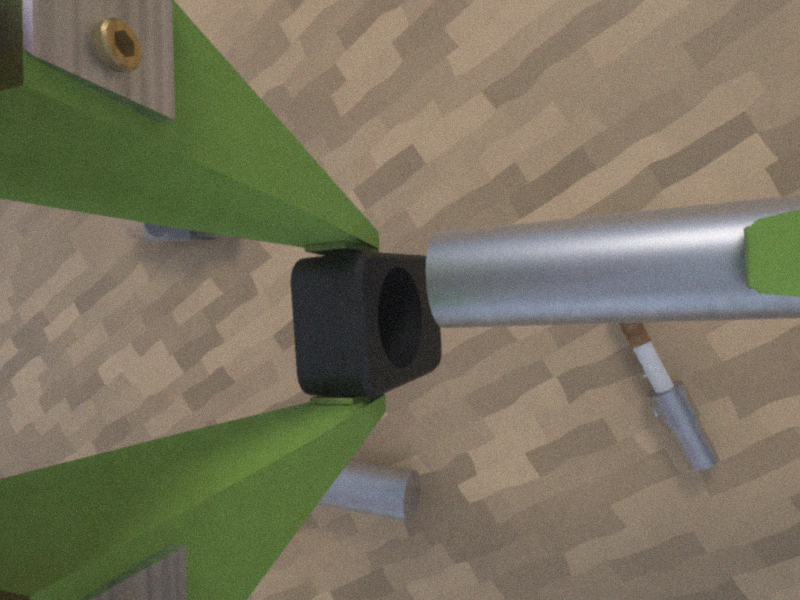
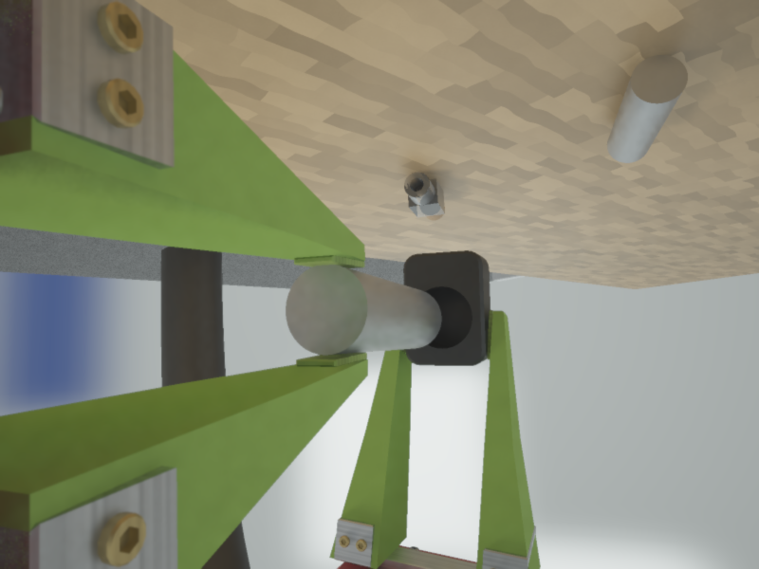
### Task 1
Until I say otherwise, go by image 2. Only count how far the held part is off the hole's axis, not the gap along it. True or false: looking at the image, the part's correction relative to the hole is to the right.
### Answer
True
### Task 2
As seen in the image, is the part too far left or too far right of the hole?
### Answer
Too far left
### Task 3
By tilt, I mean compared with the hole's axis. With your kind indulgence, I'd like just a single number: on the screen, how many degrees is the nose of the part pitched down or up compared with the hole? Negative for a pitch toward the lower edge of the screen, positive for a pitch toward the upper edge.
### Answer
-3°
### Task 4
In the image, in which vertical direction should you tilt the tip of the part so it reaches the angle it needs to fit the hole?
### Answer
Up
